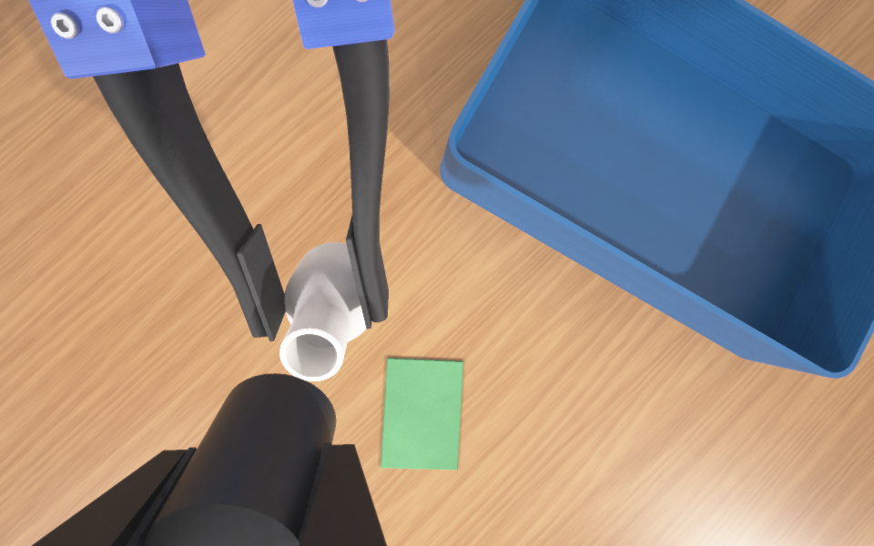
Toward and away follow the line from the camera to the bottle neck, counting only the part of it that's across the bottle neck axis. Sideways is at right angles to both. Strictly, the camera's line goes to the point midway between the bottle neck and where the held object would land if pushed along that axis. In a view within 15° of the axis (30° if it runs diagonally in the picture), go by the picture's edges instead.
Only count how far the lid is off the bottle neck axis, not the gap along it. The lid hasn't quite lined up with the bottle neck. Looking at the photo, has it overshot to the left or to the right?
It has overshot to the left.
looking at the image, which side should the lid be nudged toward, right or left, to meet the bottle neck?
right
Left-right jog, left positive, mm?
-2 mm
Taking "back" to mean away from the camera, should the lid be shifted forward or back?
back
